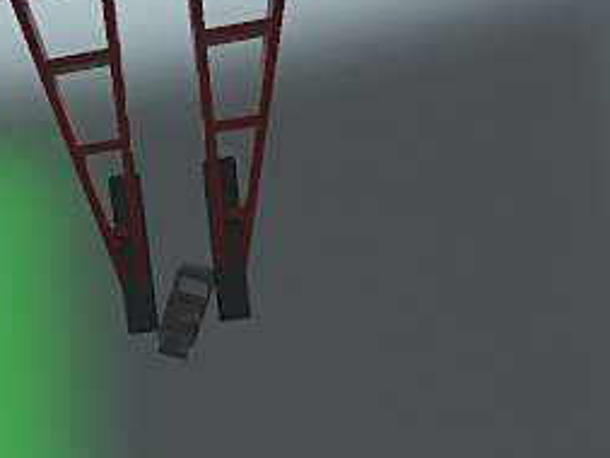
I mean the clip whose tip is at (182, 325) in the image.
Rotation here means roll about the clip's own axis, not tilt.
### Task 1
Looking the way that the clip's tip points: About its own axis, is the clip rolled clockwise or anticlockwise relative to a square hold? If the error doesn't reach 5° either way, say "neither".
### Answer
Anticlockwise

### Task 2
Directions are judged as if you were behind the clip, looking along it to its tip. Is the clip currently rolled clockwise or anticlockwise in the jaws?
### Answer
Anticlockwise

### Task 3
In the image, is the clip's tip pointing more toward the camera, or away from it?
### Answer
Toward
